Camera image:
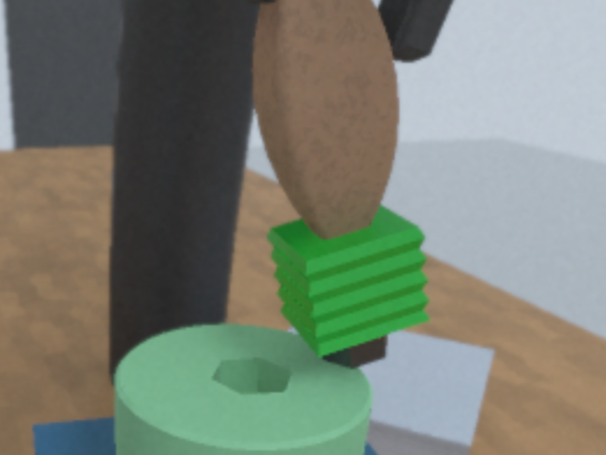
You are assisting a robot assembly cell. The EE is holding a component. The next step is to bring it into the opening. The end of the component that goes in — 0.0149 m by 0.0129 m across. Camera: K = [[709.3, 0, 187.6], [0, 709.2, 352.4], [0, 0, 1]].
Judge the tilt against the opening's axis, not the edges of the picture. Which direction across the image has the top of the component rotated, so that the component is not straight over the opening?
Left
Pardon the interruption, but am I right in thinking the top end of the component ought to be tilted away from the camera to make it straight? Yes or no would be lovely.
Yes
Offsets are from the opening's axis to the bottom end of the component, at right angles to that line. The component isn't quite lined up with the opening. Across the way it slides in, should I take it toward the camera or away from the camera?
toward
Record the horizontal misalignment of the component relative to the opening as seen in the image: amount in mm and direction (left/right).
20 mm right
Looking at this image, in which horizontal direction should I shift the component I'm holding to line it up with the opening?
To the left.
